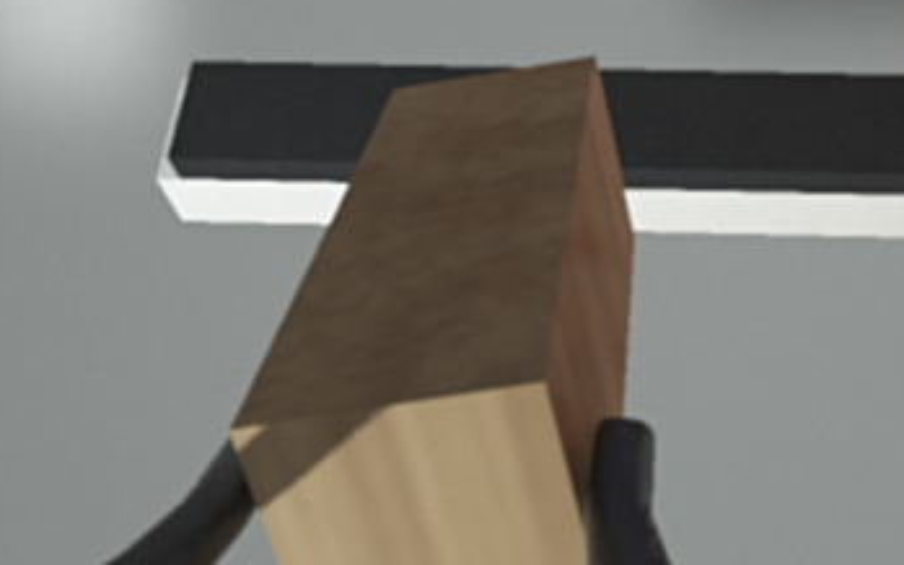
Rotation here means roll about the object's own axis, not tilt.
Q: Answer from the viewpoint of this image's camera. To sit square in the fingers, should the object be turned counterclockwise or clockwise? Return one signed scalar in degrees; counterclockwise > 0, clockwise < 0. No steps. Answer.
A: -10
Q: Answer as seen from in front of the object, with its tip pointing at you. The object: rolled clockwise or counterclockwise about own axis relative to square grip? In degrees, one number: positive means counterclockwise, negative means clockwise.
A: -10
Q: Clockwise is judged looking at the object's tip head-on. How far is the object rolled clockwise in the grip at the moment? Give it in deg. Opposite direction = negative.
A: +10
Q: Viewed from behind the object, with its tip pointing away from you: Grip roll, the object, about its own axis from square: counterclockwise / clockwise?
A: counterclockwise
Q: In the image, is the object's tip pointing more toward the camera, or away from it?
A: away
